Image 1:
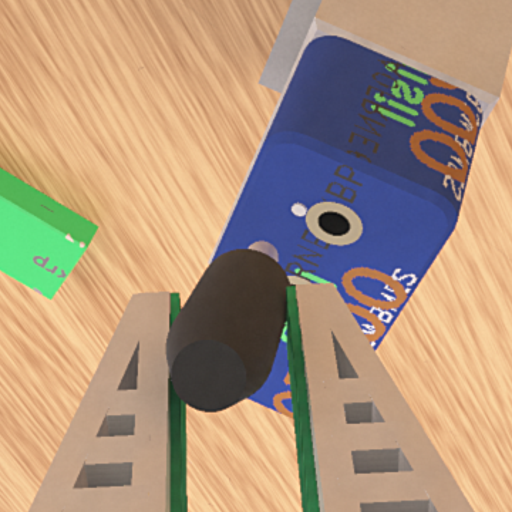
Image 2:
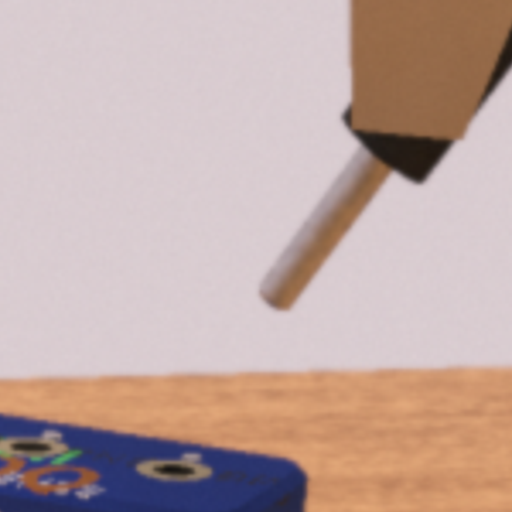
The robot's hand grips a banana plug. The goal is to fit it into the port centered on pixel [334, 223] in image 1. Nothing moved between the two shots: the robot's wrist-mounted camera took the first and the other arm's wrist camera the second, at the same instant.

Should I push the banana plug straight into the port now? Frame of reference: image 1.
No. Swing the banana plug's tail end 33° away from the camera, pivoting on its tip. Shift the banana plug 7.1 mm right and 7.1 mm away from the camera. Then slide it straight in.
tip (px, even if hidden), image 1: (262, 256)
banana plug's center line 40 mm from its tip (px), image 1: (217, 357)
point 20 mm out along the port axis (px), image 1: (296, 331)
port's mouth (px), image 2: (174, 470)
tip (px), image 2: (270, 301)
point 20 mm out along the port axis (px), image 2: (185, 267)
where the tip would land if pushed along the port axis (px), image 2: (258, 463)
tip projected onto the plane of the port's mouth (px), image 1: (297, 169)
